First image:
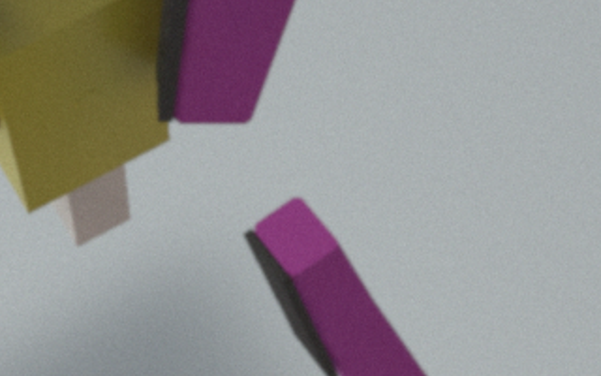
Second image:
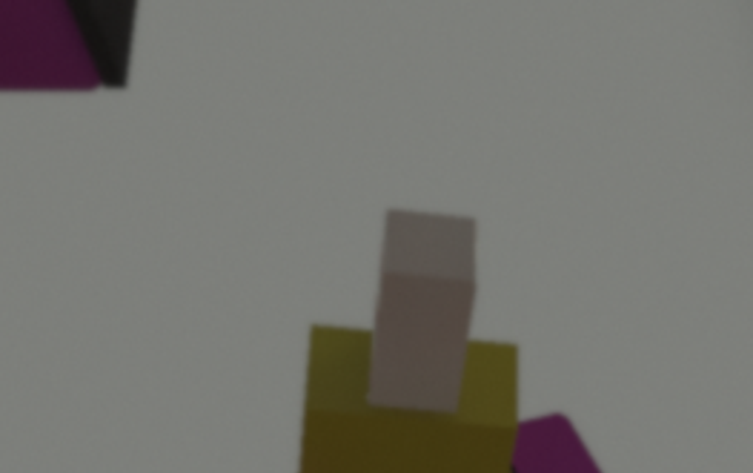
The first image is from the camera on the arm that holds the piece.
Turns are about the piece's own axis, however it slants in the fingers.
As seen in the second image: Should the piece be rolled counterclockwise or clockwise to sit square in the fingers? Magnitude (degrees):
28° counterclockwise
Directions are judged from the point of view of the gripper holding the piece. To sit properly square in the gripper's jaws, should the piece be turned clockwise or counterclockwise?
Clockwise
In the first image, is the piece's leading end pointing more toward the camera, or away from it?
Away
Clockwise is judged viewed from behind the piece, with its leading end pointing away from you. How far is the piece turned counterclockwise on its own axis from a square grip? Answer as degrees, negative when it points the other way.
28
